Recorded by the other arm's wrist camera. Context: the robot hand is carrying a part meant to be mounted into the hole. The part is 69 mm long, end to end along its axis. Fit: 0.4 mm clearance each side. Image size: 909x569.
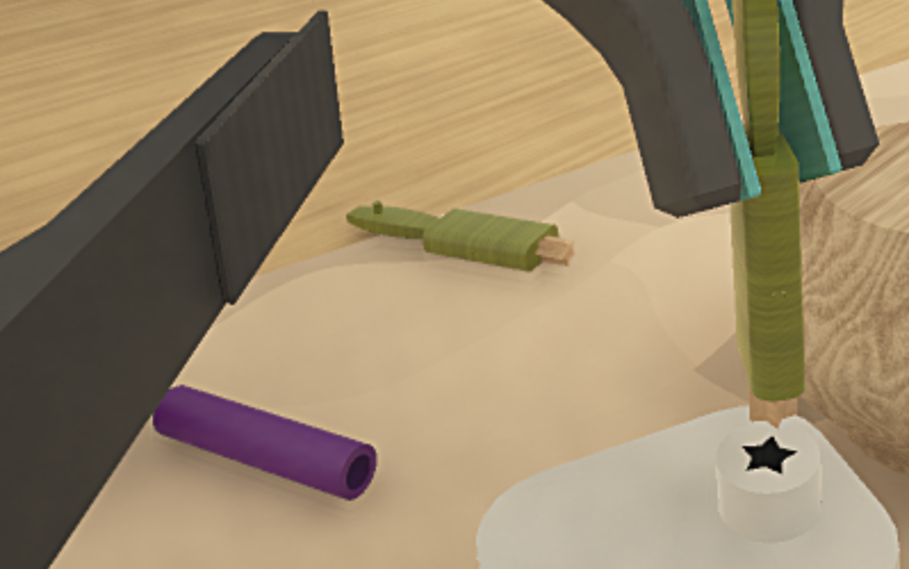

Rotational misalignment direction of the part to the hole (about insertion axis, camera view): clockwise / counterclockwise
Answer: clockwise

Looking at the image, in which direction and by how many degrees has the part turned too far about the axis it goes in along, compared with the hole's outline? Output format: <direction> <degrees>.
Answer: clockwise 15

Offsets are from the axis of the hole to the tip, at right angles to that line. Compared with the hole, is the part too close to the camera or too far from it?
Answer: Too close

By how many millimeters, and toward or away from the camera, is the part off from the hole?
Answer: 2 mm toward the camera.

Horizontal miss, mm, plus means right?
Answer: 1 mm

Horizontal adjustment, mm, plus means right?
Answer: -1 mm

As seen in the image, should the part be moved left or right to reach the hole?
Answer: Left
